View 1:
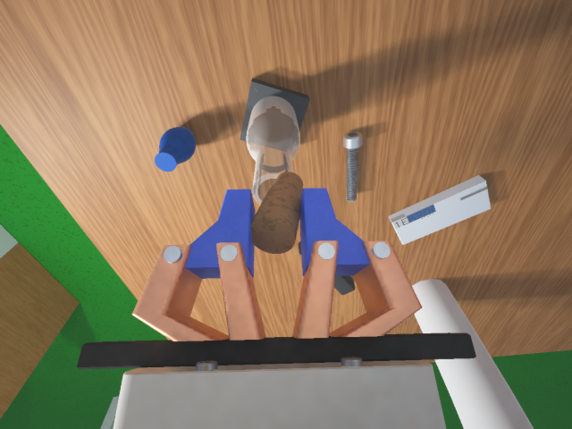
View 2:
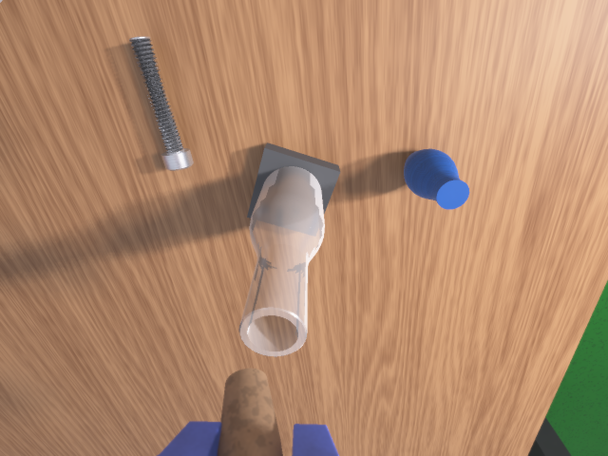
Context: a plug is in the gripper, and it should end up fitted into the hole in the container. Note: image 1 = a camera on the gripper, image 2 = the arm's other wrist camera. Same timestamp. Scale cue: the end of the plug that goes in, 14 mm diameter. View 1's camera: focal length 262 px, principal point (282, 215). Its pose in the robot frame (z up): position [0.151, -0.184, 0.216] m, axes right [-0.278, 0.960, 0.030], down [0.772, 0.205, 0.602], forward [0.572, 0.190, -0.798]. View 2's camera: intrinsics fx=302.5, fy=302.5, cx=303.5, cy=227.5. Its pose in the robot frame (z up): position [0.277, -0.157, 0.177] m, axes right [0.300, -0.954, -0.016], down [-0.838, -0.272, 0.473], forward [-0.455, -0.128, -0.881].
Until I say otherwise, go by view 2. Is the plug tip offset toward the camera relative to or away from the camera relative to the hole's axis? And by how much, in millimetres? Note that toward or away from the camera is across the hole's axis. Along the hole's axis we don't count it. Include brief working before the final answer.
View 2: tip at (246, 382), hole at (272, 334)
View 1: tip at (289, 184), hole at (273, 192)
Let g be the gap along the axis, d the offset away from view 2's camera, and s the offset to the right in view 2
s ≈ -4.9 mm
In view 2 it looks 12.9 mm out along the axis: 0.74 g + 0.67 d + 0.02 s = 12.9
In view 1 it looks -3.3 mm out along the axis: 0.53 g - 0.84 d - 0.12 s = -3.3
Solving: g = 8.5 mm, d = 10.0 mm
=> Away, 10.0 mm
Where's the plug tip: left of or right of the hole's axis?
Left
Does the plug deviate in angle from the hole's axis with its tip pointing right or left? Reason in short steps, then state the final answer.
Tip at (246, 382)
10 mm back along its center line: (248, 419)
If it were straight, that would be at (238, 420)
The difference has a component of 9.1 px right
At about 4.17 px/mm, that's 9.1 / 4.17 = 2.2 mm
Its rear end leans asin(2.2 / 10) = 13° that way, so its tip points left
=> Left
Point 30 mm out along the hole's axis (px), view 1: (274, 237)
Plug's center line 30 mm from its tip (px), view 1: (272, 232)
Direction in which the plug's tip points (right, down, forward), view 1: [0.19, -0.59, 0.78]
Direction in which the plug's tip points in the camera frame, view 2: [-0.21, -0.46, 0.86]
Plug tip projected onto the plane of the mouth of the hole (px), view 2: (251, 355)
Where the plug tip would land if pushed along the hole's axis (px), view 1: (288, 174)
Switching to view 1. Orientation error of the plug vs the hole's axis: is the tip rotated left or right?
Right
